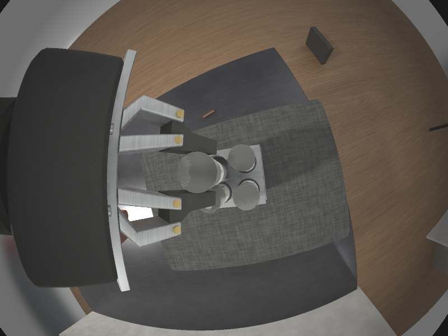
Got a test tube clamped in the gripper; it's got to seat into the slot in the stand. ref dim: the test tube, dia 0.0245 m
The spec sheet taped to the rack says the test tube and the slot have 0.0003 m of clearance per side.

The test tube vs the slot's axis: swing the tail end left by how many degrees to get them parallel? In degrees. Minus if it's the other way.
7

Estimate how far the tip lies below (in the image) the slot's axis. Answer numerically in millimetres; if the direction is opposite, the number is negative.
10

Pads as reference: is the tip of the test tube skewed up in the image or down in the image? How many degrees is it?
0°

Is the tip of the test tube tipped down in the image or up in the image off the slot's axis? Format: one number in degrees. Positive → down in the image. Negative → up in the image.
0
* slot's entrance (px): x=217, y=165
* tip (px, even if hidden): x=216, y=172
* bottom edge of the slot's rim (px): x=217, y=174
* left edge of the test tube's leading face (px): x=208, y=172
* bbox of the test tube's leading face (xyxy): [208, 164, 225, 181]
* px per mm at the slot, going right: 0.8

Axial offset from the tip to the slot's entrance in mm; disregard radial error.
Can't tell exactly from nearly end-on: about 2 to 24 mm. A side view would help.
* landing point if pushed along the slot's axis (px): x=218, y=172
